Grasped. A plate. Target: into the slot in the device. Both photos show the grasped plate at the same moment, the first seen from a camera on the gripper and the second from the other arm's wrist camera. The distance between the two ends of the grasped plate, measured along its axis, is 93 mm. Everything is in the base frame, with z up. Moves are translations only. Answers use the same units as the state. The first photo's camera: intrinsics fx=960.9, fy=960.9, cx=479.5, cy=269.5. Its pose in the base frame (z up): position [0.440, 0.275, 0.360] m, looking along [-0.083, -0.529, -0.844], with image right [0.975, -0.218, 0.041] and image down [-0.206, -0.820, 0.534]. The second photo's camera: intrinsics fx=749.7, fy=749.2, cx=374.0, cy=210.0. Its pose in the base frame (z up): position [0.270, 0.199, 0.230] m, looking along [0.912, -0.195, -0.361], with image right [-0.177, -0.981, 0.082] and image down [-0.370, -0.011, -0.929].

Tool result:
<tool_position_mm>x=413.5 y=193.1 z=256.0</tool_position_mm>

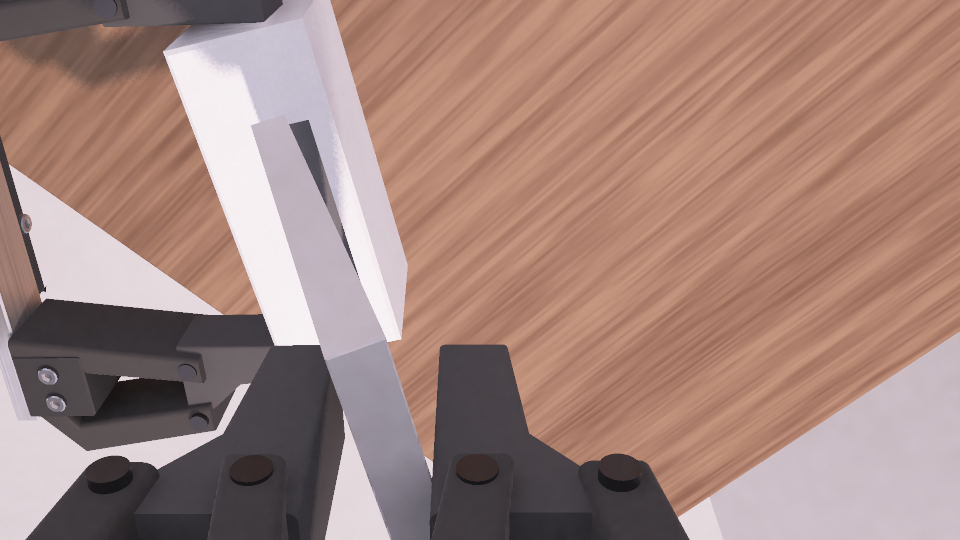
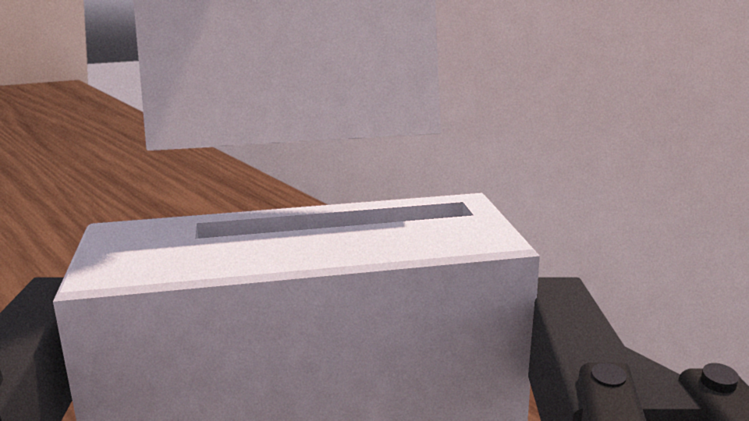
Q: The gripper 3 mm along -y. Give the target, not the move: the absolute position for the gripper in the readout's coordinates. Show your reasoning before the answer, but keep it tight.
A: Now at x=413.5 y=193.1 z=256.0
Move by x=0.0 y=-3.0 z=0.0
x: 413.5 + 0.0 = 413.5
y: 193.1 - 3.0 = 190.1
z: 256.0 + 0.0 = 256.0
Answer: x=413.5 y=190.1 z=256.0
